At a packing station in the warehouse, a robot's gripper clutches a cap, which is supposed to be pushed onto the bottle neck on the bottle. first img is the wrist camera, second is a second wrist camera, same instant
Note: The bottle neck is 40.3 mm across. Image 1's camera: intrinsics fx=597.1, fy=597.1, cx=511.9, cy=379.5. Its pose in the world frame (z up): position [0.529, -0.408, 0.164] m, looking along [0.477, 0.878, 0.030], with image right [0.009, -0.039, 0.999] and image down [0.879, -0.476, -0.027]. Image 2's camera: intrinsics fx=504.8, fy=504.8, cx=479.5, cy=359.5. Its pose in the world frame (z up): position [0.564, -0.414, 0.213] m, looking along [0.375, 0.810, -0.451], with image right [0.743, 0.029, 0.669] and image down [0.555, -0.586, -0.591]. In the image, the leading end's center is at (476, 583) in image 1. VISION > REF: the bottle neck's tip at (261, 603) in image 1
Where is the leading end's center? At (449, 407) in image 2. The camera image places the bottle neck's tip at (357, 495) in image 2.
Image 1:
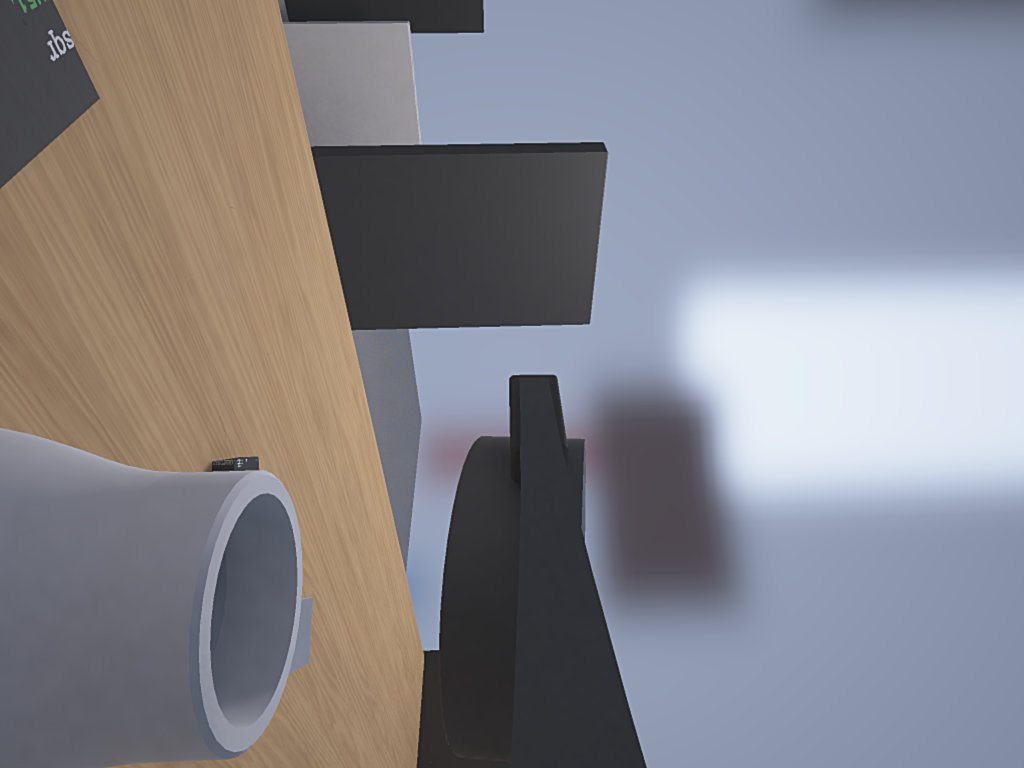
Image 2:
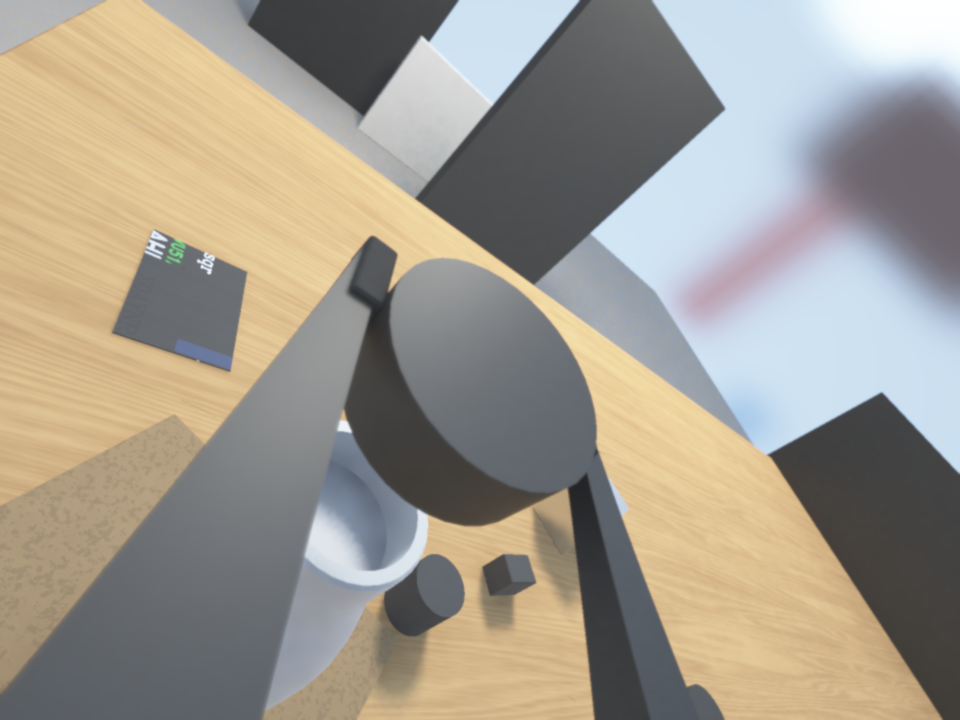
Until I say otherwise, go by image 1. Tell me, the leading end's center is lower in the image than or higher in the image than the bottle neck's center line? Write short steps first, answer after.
Leading end at (476, 583), bottle neck at (261, 603)
Gap along the axis ≈ 32.7 mm
Pushed straight on, it lands at (262, 591)
Its miss has a component of 11.8 px up in the image
Scale that way ≈ 6.99 px/mm
Offset = 11.8 / 6.99 = 1.7 mm
Answer: Higher
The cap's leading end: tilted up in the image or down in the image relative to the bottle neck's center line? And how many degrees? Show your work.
Leading end at (476, 583)
10 mm back along its center line: (540, 587)
If it were straight, that would be at (540, 581)
The difference has a component of 6.4 px down in the image
At about 6.87 px/mm, that's 6.4 / 6.87 = 0.9 mm
Its rear end leans asin(0.9 / 10) = 5° that way, so its leading end points up in the image
Answer: 5° up
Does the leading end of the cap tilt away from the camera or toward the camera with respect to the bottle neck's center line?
Away
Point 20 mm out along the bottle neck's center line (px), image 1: (393, 598)
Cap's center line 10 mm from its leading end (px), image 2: (482, 382)
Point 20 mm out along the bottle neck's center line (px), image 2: (413, 448)
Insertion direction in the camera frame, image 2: [-0.67, 0.59, 0.45]
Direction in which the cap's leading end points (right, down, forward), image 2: [-0.62, 0.51, 0.59]
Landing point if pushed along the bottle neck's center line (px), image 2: (354, 488)
